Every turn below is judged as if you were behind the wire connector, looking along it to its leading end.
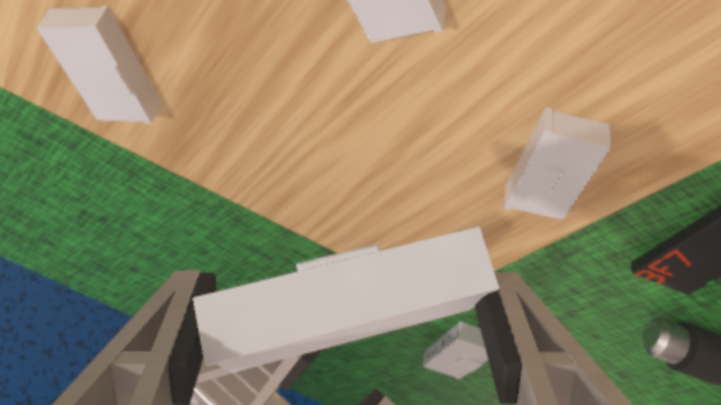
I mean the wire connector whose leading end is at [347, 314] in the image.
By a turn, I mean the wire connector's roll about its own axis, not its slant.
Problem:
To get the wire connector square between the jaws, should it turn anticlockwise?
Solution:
No
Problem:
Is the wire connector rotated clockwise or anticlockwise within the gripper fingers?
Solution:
Anticlockwise
